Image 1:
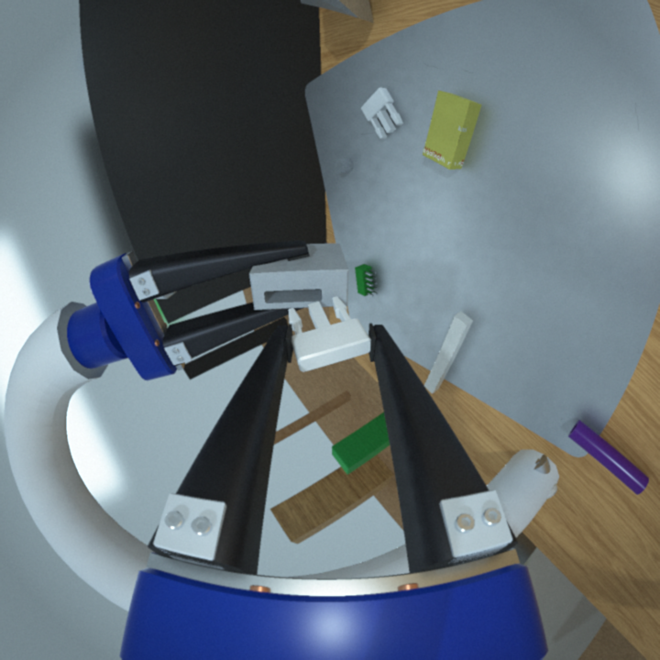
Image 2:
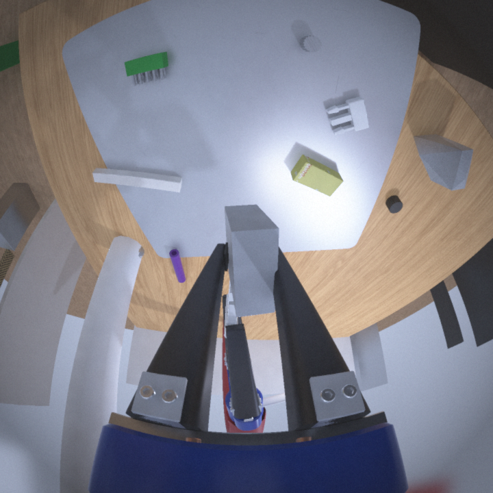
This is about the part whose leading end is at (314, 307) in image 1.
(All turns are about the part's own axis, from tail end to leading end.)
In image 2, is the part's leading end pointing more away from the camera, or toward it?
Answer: Toward
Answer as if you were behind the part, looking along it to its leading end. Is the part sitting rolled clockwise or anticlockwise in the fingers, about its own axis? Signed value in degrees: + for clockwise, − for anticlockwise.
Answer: -6
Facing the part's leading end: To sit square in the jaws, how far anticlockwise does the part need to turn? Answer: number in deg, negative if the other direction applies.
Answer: +6
